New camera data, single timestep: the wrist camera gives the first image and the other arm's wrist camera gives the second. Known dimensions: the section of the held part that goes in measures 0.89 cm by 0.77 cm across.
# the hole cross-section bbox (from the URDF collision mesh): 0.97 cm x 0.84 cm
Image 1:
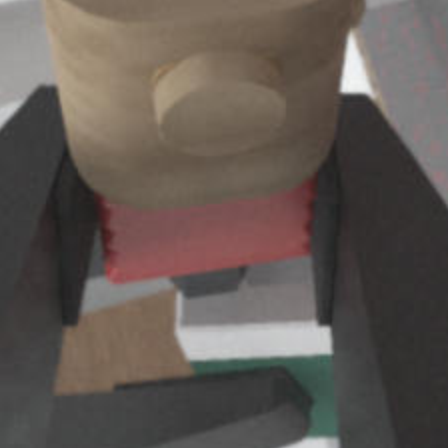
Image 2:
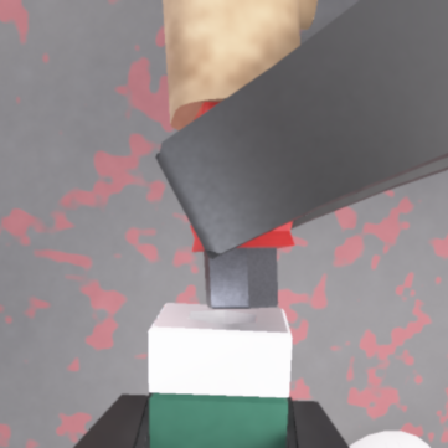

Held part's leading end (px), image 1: (205, 258)
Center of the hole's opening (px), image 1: (275, 241)
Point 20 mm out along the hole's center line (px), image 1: (254, 132)
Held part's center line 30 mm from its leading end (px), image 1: (202, 45)
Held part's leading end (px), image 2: (242, 307)
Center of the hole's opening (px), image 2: (223, 316)
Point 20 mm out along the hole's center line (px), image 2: (227, 145)
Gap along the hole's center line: 2 mm
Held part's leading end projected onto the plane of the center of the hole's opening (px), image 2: (241, 327)
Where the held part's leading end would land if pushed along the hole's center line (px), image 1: (208, 268)
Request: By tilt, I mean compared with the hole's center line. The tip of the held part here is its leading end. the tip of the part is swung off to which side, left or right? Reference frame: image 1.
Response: left
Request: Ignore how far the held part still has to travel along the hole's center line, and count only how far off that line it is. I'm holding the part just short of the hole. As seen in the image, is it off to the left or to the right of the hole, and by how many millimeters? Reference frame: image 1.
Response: To the left, 6 mm
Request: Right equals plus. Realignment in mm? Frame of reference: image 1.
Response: 6 mm
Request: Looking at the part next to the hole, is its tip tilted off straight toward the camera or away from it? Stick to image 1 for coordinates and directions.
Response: Its tip is tilted off toward the camera.
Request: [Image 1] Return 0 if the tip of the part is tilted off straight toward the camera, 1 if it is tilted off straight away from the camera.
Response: 0
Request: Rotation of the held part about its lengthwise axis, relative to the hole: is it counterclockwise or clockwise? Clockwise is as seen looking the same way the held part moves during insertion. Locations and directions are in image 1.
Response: Counterclockwise
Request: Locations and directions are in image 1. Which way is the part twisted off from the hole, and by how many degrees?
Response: Counterclockwise, 10°
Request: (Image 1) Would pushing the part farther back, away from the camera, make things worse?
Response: No
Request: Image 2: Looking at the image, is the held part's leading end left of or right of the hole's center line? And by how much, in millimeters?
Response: Right, 2 mm
